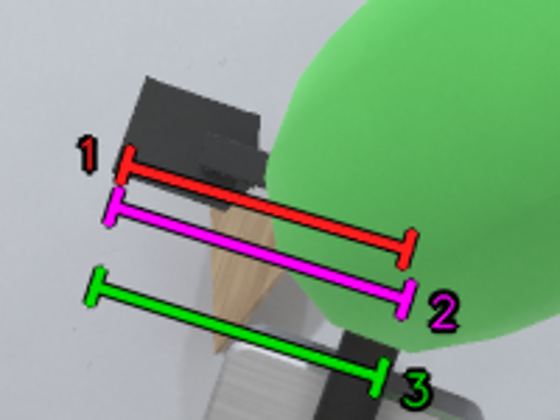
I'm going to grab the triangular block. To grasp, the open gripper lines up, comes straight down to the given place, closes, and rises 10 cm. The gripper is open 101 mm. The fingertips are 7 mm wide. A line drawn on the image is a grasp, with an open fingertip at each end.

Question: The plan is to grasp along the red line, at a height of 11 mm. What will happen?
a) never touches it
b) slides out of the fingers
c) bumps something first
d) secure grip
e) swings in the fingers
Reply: d
